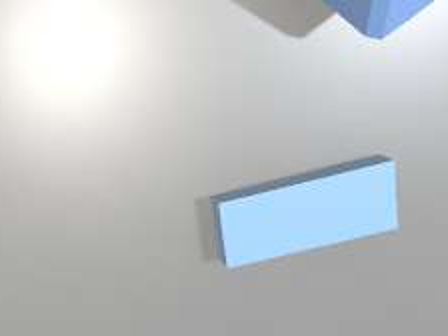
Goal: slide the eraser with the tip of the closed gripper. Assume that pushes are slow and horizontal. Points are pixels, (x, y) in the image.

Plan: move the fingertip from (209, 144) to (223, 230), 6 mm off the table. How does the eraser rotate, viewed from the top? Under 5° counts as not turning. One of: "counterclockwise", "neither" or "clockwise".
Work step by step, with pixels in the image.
In the image, it goes mostly down.
The center of mass is at (302, 211).
The push's line passes left of the center of mass.
Pushing down, left of the center of mass, turns it counterclockwise.
Answer: counterclockwise
